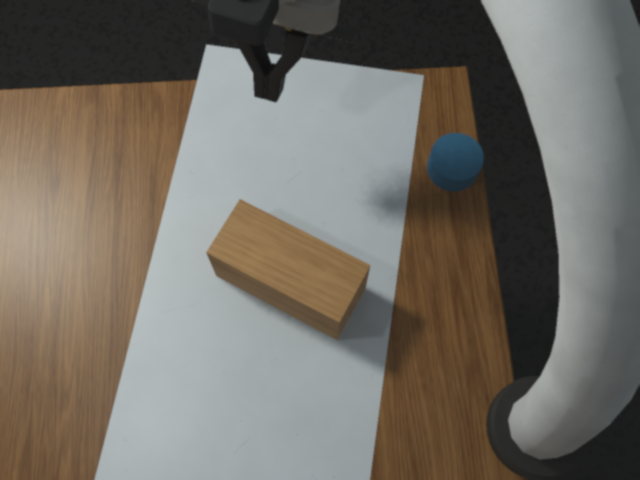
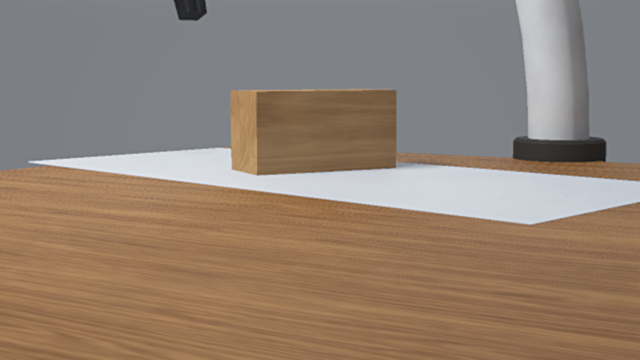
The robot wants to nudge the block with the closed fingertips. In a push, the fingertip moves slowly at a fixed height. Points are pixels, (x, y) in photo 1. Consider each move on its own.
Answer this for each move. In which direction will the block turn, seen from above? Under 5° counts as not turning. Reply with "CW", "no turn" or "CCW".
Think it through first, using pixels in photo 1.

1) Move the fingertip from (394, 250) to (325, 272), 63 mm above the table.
Center of mass: (289, 270)
Looking along the push, its line passes 20 mm left of the center of mass.
Pushing on the left turns it clockwise.
Answer: CW

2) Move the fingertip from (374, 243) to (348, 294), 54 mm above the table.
Center of mass: (289, 270)
Looking along the push, its line passes 61 mm left of the center of mass.
Pushing on the left turns it clockwise.
Answer: CW

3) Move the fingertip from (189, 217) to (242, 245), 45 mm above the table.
Center of mass: (289, 270)
Looking along the push, its line passes 2 mm right of the center of mass.
That leaves almost no lever to turn it.
Answer: no turn
